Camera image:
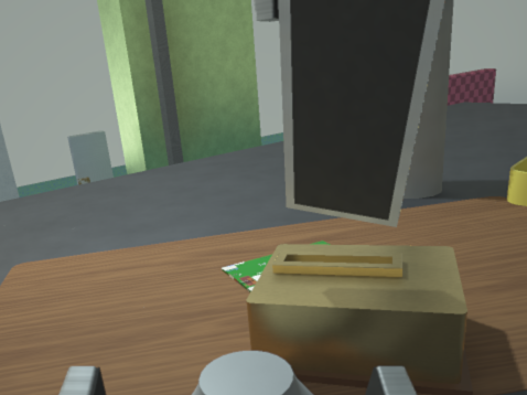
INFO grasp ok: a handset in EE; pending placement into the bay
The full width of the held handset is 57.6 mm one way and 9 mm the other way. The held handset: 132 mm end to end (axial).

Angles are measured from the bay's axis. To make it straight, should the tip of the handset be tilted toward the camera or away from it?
The tip should be tilted 29° toward the camera.

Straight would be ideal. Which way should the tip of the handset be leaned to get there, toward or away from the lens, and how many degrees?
Toward the lens, 29°

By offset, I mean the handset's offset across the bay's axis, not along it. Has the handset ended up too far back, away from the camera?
No

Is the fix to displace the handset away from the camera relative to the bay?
Yes

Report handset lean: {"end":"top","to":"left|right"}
{"end":"top","to":"right"}

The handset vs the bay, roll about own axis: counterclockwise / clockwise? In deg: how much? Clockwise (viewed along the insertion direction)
6 degrees clockwise

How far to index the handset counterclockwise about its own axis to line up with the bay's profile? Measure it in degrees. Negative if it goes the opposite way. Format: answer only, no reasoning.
6

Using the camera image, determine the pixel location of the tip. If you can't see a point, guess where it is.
(341, 212)

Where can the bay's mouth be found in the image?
(337, 258)

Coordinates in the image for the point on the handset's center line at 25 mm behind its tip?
(344, 177)

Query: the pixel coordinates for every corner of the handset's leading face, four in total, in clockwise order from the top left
(292, 199), (396, 217), (394, 226), (288, 207)

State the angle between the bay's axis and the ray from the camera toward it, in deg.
67

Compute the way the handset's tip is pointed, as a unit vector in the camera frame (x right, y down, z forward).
[0.13, 0.60, 0.79]

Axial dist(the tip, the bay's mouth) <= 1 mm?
no

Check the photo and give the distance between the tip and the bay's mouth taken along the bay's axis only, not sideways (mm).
30

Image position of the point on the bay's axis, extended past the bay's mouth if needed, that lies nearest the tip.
(336, 208)

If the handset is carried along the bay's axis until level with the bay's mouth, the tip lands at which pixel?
(342, 263)
